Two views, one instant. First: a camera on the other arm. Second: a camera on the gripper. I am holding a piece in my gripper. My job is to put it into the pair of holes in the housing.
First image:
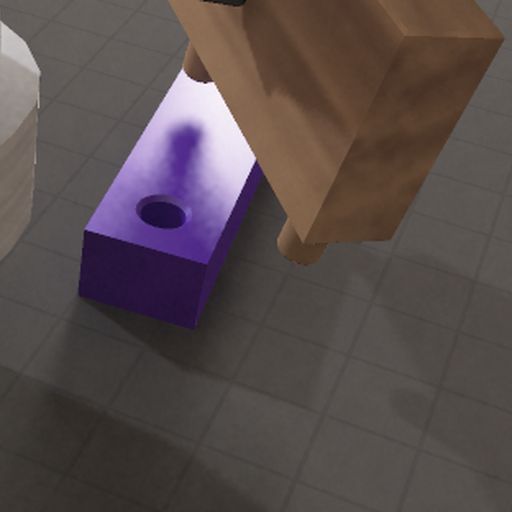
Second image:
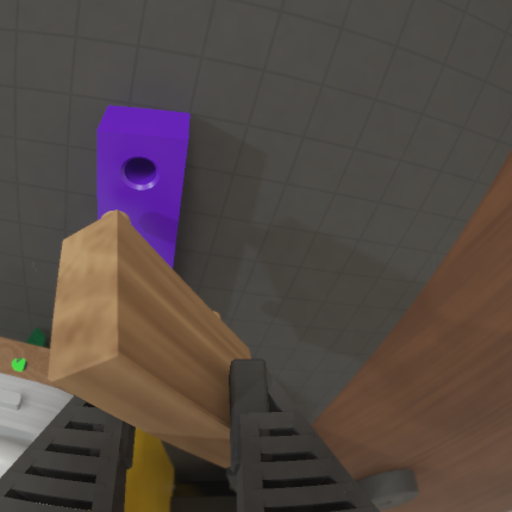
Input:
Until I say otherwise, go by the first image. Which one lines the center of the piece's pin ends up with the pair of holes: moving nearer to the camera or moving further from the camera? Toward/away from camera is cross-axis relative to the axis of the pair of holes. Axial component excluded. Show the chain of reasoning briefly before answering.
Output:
The first image: leading end at (245, 156), pair of holes at (202, 138)
The second image: leading end at (167, 275), pair of holes at (136, 248)
Let g be the gap along the axis, d the offset away from the first image's camera, and s the offset to the right in the first image
s ≈ 6.5 mm
In the first image it looks -1.4 mm out along the axis: 0.85 g + 0.53 d - 0.01 s = -1.4
In the second image it looks 4.8 mm out along the axis: 0.68 g - 0.71 d - 0.18 s = 4.8
Solving: g = 2.3 mm, d = -6.2 mm
Answer: Further
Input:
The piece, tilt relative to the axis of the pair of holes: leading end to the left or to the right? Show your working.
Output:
Leading end at (245, 156)
20 mm back along its center line: (296, 29)
If it were straight, that would be at (275, 22)
The difference has a component of 22.1 px to the right
At about 7.95 px/mm, that's 22.1 / 7.95 = 2.8 mm
Its tail end leans asin(2.8 / 20) = 8° that way, so its leading end points to the left
Answer: Left
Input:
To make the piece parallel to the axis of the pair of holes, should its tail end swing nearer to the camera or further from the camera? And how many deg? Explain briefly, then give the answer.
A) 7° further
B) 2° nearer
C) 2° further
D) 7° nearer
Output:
If it were straight, the piece would be seen about 58° from end-on
It's seen about 56° from end-on
Its tail end leans 58 - 56 = 2° nearer to the camera, so its leading end points further from the camera
Answer: C
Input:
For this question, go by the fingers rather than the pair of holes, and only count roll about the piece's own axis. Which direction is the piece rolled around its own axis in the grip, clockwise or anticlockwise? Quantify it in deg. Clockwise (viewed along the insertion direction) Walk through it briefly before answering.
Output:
Across its leading end, its midline runs from (226, 156) to (263, 156)
Square in the fingers, that would run from (225, 149) to (265, 162)
So it's rolled about 29° anticlockwise
Answer: 29° anticlockwise
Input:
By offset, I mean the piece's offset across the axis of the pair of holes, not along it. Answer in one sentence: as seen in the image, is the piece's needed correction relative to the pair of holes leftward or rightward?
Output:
Its needed correction is leftward.
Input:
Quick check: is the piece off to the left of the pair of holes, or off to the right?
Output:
It's off to the right.
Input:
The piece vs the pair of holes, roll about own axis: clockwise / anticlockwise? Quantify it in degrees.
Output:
36° anticlockwise
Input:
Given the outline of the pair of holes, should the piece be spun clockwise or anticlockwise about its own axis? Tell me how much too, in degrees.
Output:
36° clockwise
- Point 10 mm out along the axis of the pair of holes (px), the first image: (214, 77)
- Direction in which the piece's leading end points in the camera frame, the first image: [-0.19, 0.63, 0.76]
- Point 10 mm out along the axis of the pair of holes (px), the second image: (130, 281)
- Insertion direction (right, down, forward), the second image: [0.00, -0.62, 0.79]
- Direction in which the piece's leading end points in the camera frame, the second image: [-0.14, -0.63, 0.76]
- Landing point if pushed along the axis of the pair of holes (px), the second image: (167, 267)
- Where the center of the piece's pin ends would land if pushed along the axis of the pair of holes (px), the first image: (242, 169)
